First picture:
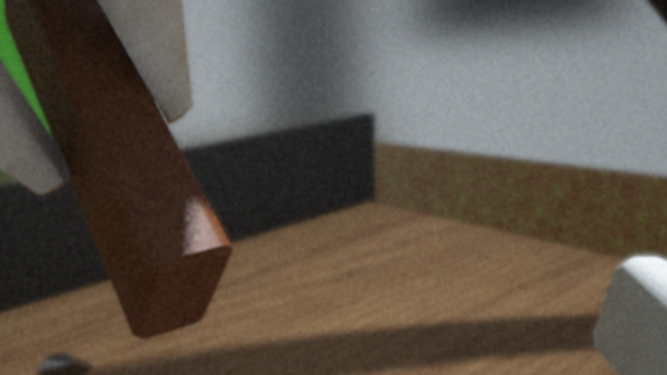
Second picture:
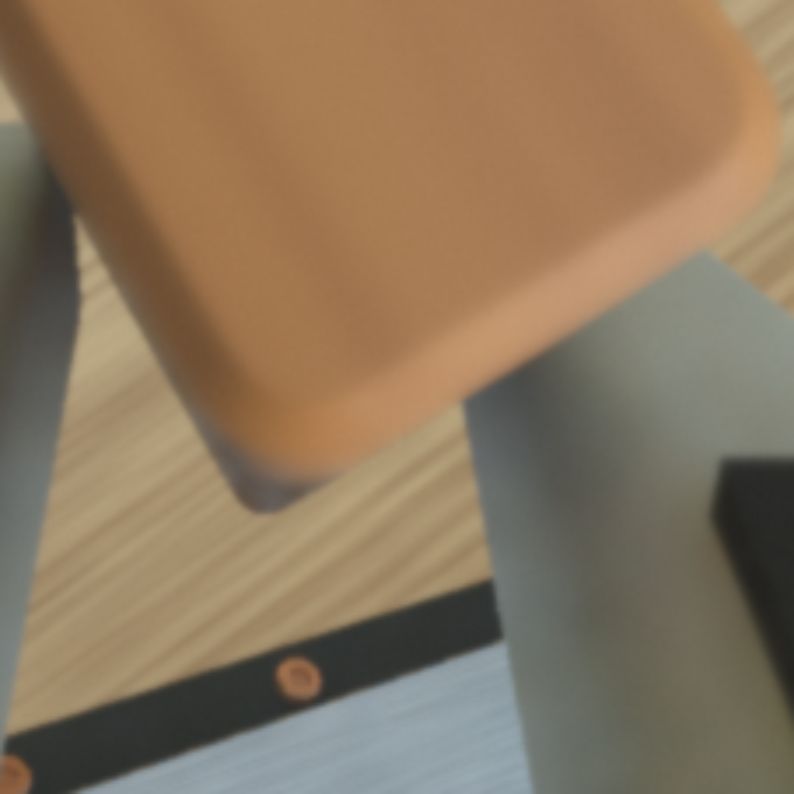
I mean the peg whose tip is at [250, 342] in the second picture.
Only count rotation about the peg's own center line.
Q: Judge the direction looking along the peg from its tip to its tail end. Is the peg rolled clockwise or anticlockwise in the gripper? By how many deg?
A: Clockwise, 31 degrees
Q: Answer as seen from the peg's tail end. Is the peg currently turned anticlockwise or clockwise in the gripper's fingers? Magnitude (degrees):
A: Anticlockwise, 31 degrees
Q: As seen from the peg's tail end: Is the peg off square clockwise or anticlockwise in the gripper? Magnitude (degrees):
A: Anticlockwise, 31 degrees
